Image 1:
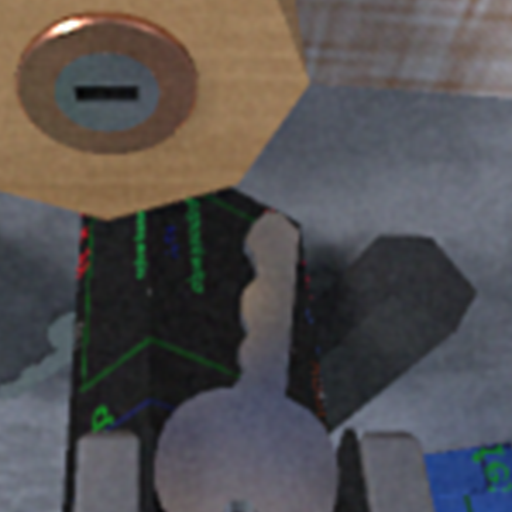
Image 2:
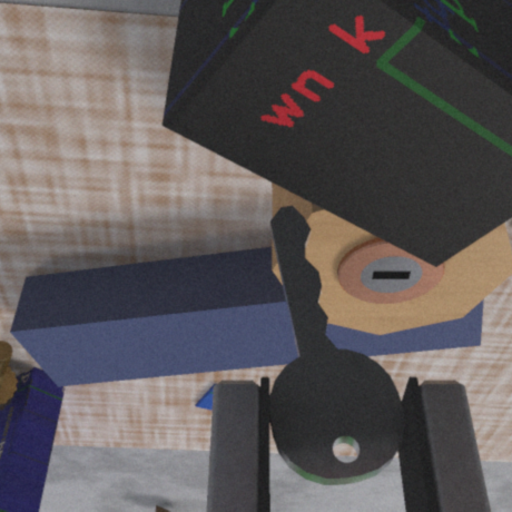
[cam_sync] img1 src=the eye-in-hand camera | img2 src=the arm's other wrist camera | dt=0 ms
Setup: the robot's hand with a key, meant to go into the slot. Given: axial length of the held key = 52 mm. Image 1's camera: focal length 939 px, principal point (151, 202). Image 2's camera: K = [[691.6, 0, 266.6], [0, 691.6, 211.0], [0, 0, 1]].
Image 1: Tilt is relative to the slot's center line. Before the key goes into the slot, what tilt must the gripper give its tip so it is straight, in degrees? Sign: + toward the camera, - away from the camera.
+4°

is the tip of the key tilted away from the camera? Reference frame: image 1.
yes

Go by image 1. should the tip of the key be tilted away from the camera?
no

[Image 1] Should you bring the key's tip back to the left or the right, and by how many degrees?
The left, 10°

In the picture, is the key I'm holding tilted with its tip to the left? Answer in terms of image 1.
No

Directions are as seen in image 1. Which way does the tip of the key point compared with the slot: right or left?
Right

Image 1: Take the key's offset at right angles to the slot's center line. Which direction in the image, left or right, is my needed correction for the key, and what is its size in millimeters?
Left, 22 mm

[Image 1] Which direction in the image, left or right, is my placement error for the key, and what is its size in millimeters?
Right, 22 mm

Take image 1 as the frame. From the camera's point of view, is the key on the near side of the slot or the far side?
The far side.

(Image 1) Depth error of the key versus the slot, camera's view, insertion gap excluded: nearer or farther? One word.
farther
